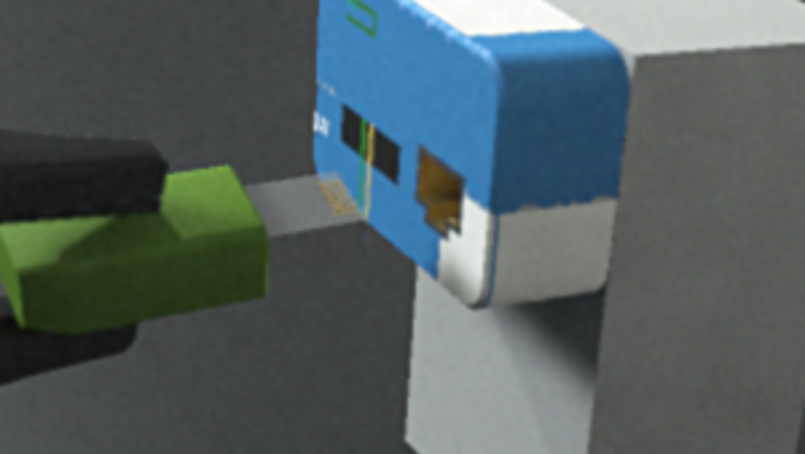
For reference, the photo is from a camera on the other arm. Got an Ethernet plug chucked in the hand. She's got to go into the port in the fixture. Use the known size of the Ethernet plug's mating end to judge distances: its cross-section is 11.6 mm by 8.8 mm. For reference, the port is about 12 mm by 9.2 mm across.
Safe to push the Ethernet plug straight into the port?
No. Swing the Ethernet plug's back end 3° up in the image and 7° toward the camera, pivoting on its tip. Twist it 13° counterclockwise, as seen from its back end. Shift the Ethernet plug 1.9 mm up in the image and 3.7 mm toward the camera. Then push it straight in.
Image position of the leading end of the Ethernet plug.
(351, 213)
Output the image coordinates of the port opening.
(439, 189)
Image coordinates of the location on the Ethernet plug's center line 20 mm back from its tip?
(214, 237)
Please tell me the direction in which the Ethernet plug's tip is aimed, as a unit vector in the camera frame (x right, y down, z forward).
[0.85, -0.22, 0.47]
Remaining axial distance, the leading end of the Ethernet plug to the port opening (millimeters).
12.5 mm
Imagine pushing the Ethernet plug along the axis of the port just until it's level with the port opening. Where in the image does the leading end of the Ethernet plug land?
(429, 203)
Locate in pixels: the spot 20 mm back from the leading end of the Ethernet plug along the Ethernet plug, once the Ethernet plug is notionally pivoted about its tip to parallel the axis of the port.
(217, 229)
